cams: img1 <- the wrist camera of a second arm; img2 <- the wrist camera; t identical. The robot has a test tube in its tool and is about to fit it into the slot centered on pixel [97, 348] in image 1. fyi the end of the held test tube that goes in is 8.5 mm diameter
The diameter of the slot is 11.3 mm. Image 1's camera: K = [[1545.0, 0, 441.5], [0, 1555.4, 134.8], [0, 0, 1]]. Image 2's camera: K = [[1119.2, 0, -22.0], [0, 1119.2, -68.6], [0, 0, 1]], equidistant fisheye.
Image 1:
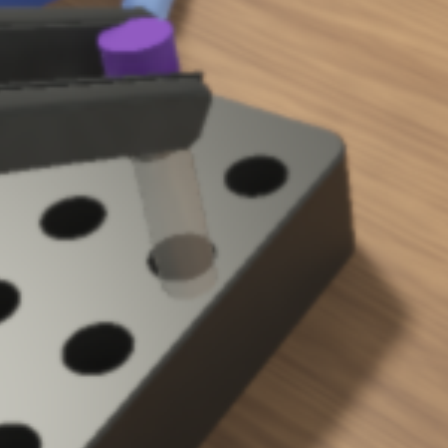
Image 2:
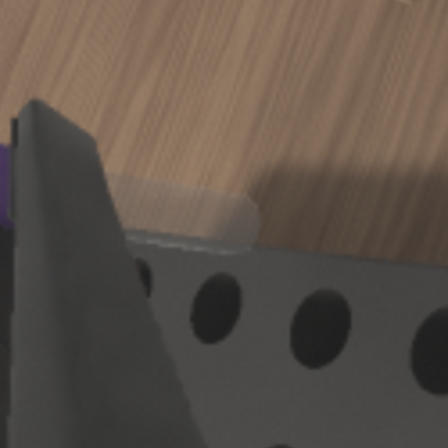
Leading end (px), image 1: (190, 284)
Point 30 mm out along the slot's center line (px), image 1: (60, 200)
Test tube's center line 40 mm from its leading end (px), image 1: (138, 47)
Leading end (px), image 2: (243, 226)
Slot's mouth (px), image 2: (319, 328)
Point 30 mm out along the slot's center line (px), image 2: (153, 281)
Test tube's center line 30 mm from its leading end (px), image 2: (52, 194)
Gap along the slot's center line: 9.3 mm
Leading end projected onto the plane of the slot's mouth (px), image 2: (288, 241)
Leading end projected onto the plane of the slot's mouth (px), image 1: (198, 327)
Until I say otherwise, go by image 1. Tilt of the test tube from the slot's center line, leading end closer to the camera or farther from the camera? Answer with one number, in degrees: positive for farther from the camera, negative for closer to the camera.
-10
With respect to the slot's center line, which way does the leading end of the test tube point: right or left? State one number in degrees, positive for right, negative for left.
+1
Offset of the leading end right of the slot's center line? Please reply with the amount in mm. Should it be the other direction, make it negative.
+15.5
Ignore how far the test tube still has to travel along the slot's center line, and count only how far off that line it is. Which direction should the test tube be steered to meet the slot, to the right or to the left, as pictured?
It should be steered to the left.
